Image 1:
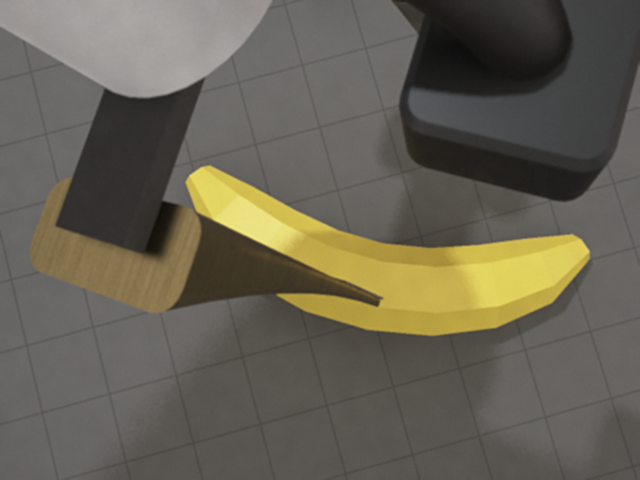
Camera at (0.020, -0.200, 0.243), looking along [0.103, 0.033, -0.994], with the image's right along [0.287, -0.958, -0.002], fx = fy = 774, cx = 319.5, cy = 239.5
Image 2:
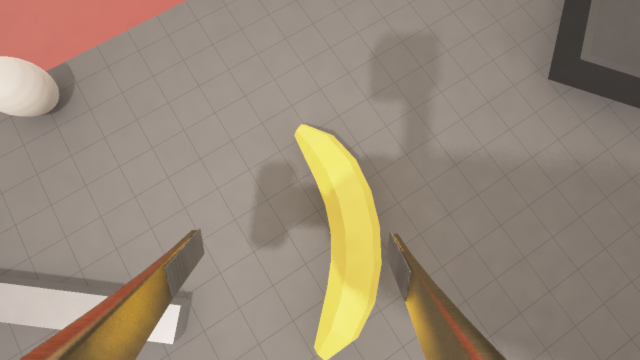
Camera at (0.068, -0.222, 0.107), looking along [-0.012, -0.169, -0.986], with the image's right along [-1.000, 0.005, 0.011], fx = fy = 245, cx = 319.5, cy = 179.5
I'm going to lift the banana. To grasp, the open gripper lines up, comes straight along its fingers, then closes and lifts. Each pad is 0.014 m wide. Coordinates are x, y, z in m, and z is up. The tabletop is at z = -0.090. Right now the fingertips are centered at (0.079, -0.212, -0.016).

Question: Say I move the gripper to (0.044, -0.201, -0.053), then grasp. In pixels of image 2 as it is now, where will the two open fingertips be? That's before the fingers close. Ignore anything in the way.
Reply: (284, 254) and (426, 256)

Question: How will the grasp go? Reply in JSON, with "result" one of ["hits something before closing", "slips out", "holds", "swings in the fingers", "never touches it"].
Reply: {"result": "never touches it"}
